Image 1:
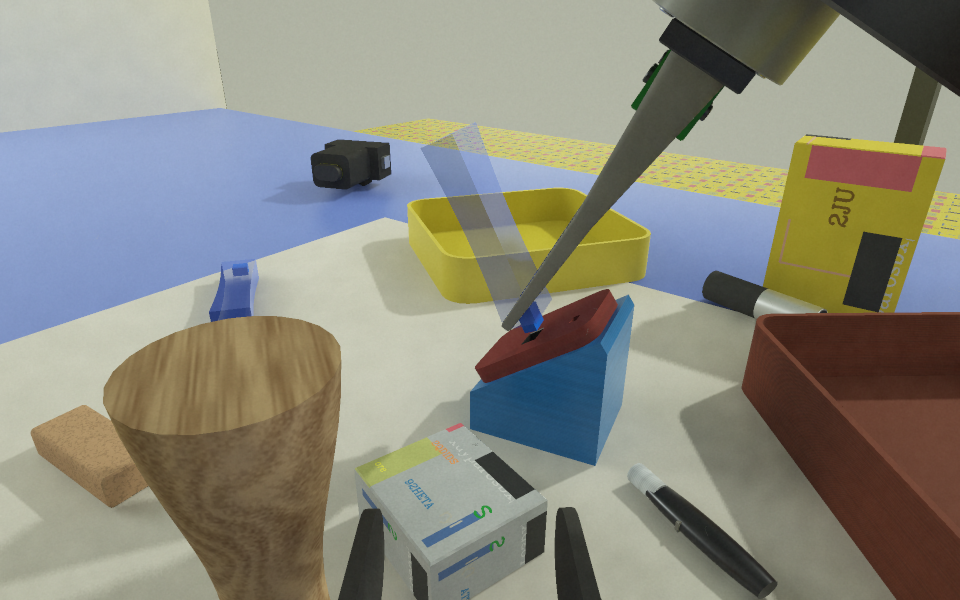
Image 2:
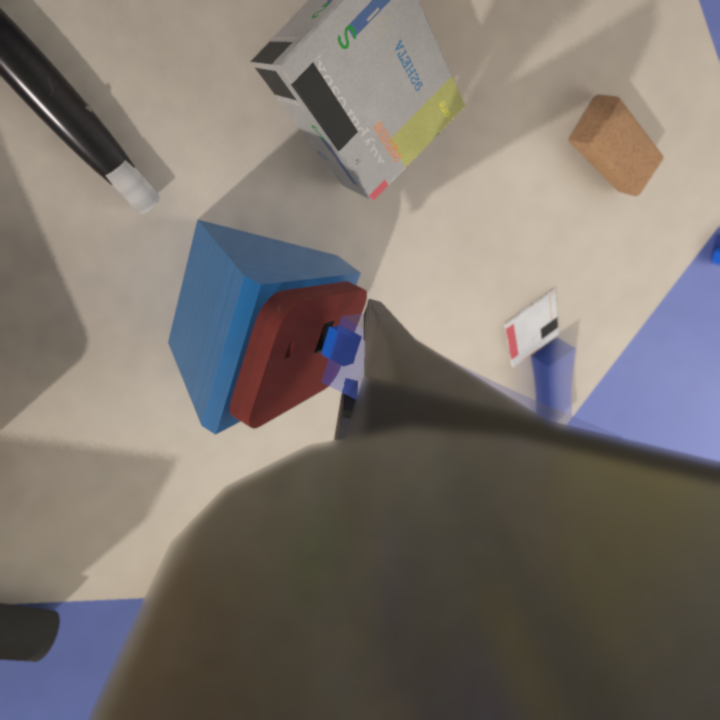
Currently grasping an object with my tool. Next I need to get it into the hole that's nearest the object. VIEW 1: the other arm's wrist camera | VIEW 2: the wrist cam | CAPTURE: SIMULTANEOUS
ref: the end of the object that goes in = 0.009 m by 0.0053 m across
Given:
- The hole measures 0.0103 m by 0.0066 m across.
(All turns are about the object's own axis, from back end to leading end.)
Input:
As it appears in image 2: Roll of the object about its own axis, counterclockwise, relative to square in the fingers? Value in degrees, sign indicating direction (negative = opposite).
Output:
-4

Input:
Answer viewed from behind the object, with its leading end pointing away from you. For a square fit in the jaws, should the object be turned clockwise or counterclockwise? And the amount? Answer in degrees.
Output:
counterclockwise, 4°

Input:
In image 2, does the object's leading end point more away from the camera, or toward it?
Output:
away
